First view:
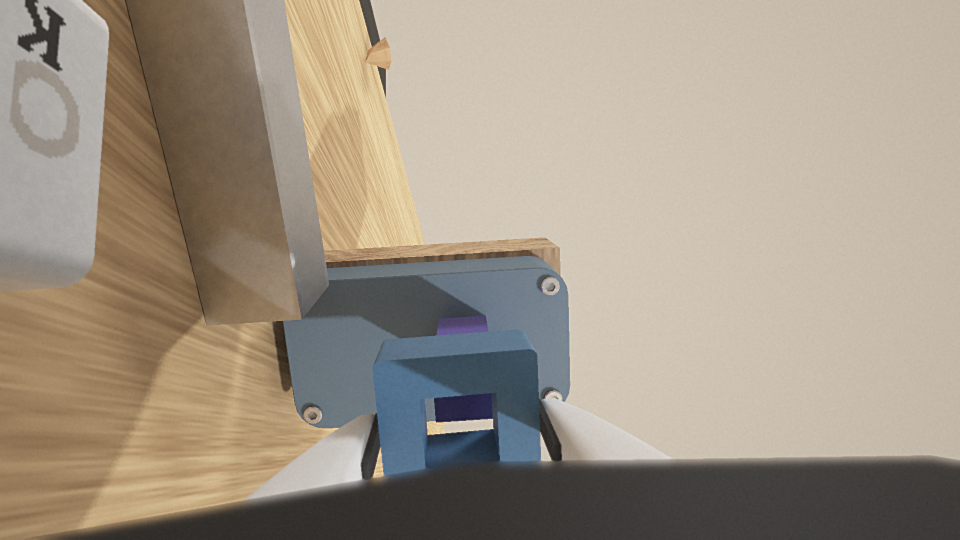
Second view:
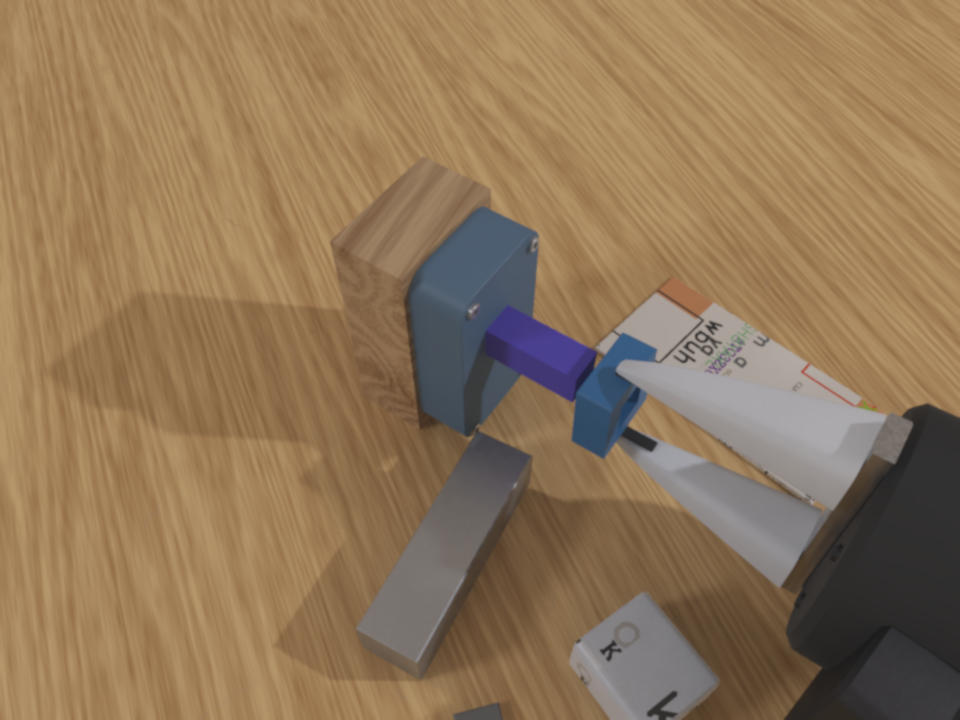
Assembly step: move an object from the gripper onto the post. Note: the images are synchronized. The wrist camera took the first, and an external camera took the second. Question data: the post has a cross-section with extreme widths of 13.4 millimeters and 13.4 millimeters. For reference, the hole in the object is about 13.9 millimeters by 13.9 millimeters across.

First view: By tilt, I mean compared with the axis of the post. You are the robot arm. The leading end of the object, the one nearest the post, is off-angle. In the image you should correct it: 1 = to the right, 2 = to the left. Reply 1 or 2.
1
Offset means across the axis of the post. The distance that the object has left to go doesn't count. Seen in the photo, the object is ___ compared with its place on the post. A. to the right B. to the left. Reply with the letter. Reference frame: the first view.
B
